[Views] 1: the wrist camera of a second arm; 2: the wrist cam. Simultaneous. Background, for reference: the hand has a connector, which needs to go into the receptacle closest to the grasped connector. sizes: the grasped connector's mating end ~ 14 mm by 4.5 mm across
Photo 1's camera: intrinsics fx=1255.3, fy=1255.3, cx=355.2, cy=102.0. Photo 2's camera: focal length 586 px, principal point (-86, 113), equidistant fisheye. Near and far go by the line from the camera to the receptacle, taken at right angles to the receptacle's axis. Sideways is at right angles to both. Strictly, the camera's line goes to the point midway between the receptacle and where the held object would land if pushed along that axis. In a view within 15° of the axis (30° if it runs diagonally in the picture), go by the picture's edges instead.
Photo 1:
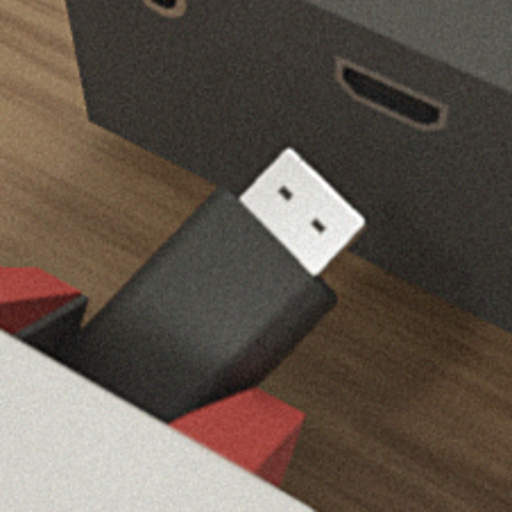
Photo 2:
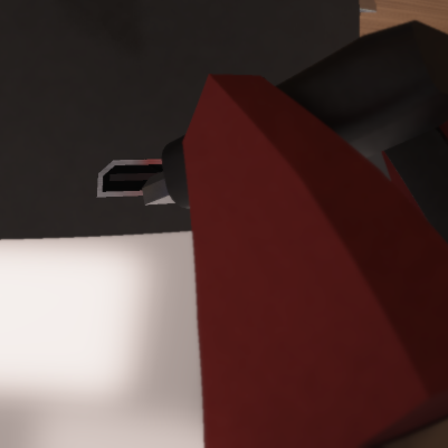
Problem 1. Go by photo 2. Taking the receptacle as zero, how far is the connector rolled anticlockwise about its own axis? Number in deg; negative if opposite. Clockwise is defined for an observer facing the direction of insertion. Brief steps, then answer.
Across its leading end, its midline runs from (170, 177) to (175, 203)
Matched to the receptacle, that would run from (170, 177) to (175, 203)
So it's rolled about 0°
=> 0
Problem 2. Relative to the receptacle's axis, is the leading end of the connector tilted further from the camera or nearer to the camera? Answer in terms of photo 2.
Nearer
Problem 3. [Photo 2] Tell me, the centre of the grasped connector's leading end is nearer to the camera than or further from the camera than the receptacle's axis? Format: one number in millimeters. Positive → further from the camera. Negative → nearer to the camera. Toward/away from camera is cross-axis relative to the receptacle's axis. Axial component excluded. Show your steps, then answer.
Photo 2: leading end at (173, 190), receptacle at (138, 177)
Photo 1: leading end at (330, 188), receptacle at (390, 97)
Let g be the gap along the axis, d the offset away from photo 2's camera, and s the offset downward in photo 2
s ≈ -1.2 mm
In photo 2 it looks 6.2 mm out along the axis: 0.42 g + 0.91 d + 0.01 s = 6.2
In photo 1 it looks 13.7 mm out along the axis: 0.81 g - 0.1 d - 0.57 s = 13.7
Solving: g = 16.0 mm, d = -0.6 mm
=> -0.6
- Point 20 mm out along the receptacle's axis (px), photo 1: (314, 205)
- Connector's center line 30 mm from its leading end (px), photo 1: (165, 362)
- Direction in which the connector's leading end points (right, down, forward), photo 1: [0.69, -0.72, 0.04]
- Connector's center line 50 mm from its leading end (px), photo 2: (442, 63)
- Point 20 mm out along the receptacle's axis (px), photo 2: (182, 204)
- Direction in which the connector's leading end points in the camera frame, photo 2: [-0.30, 0.36, 0.88]
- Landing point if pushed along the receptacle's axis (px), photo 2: (138, 170)
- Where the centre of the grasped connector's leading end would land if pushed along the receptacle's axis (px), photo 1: (389, 104)
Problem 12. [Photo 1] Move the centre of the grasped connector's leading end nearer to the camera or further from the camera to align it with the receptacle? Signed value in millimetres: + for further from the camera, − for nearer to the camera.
-1.3
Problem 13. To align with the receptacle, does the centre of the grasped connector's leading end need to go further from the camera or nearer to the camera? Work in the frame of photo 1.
Nearer
